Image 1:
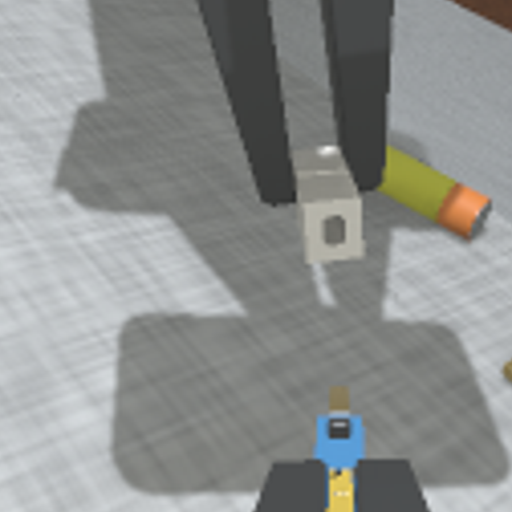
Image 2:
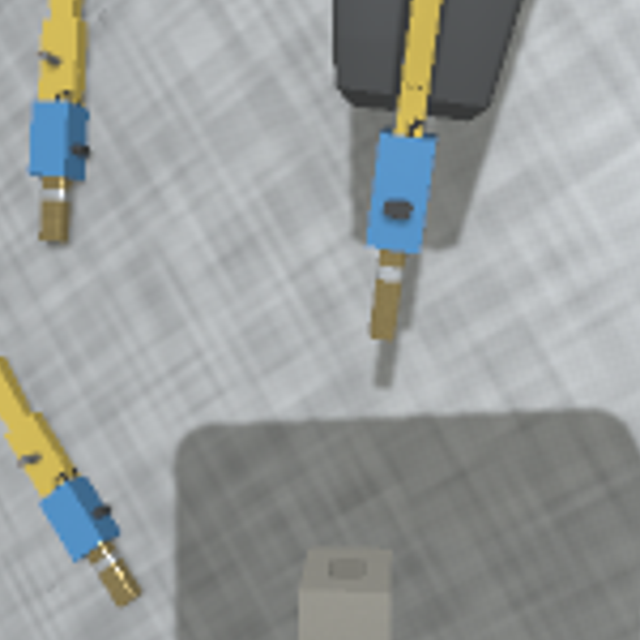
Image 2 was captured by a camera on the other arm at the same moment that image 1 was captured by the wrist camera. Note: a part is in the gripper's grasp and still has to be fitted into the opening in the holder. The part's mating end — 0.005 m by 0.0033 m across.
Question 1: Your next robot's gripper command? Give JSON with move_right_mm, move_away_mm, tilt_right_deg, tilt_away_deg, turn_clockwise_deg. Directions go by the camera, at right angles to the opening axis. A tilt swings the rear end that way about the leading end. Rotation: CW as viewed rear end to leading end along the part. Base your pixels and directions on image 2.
{"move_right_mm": -4.1, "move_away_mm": -18.2, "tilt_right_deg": -7, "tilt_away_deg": 7, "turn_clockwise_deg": -3}
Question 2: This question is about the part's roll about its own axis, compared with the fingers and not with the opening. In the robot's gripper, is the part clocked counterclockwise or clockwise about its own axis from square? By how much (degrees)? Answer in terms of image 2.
Unclear from this view: probably between 28.0 degrees clockwise and 10.0 degrees counterclockwise. A closer look or another angle would help.
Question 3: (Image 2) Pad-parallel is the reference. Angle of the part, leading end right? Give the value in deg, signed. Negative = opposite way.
0.0
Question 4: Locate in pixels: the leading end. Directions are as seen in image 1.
(339, 400)
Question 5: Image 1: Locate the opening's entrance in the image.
(333, 230)
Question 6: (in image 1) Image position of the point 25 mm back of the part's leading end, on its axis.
(340, 494)
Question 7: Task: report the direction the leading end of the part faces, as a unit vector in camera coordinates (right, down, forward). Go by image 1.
[-0.02, -0.23, 0.97]
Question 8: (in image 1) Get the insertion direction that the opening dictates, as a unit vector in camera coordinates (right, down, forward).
[-0.15, -0.34, 0.93]
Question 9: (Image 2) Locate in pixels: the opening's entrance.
(347, 568)
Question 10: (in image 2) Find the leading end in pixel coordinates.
(382, 334)
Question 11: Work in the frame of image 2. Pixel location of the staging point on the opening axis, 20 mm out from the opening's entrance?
(347, 402)
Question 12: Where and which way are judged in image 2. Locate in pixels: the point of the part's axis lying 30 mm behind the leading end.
(415, 91)
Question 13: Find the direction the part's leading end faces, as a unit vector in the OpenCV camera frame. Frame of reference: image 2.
[-0.12, 0.92, 0.37]
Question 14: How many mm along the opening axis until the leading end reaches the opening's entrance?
24.4 mm
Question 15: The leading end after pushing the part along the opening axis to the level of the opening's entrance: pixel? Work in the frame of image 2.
(380, 511)
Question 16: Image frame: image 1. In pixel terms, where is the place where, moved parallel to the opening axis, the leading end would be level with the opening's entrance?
(321, 322)
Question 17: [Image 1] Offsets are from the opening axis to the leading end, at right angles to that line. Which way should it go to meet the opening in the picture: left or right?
Right
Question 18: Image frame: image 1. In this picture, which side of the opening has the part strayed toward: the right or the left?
It has strayed toward the left.
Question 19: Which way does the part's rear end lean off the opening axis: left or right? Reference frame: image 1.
left
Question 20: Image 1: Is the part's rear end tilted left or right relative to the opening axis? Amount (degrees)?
left, 5.8 degrees
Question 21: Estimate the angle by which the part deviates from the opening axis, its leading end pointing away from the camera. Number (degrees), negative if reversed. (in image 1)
8.1
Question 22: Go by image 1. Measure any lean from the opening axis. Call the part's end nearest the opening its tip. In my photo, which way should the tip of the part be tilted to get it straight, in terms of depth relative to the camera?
Toward the camera
